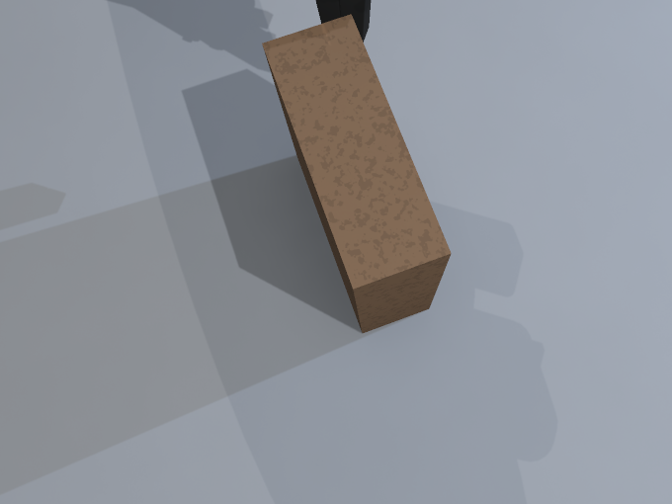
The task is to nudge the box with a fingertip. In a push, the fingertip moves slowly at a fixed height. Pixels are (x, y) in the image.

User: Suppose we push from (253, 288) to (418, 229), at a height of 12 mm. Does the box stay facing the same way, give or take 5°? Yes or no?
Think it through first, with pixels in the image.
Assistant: In the image, it goes mostly right.
The center of mass is at (357, 195). Projected to the push's height, it's at (360, 223).
The push's line passes below the center of mass.
Pushing right, below the center of mass, turns it counterclockwise.
Answer: No
